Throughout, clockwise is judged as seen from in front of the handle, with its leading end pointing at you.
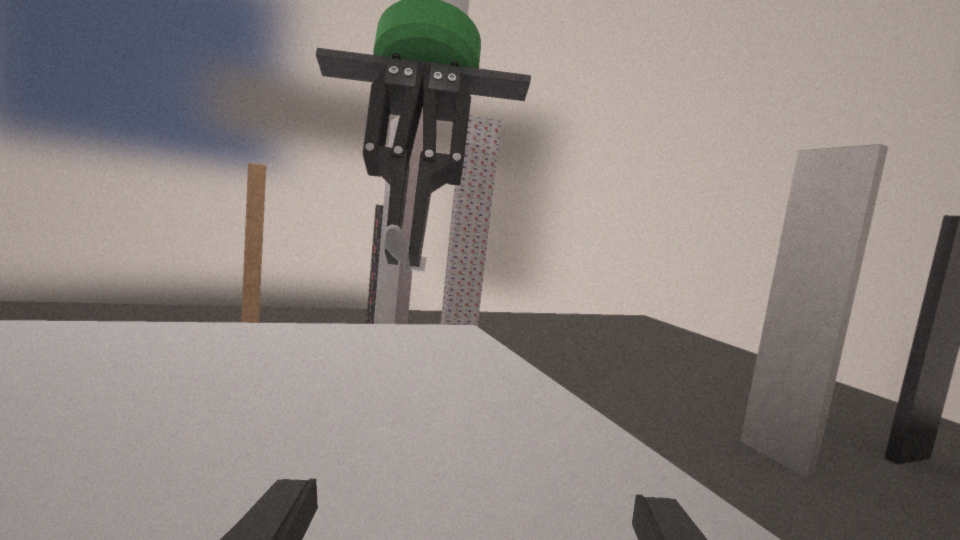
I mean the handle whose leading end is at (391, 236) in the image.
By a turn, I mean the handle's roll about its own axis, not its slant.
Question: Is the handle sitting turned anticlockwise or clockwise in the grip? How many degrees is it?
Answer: Clockwise, 4 degrees
